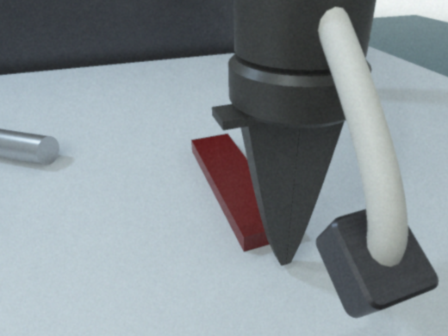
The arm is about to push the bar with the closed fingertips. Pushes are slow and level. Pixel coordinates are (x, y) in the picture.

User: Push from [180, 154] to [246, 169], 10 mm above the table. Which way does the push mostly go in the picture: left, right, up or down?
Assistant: right

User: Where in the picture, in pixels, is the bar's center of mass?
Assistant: [234, 180]

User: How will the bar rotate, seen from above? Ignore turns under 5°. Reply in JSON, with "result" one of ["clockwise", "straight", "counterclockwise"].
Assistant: {"result": "clockwise"}
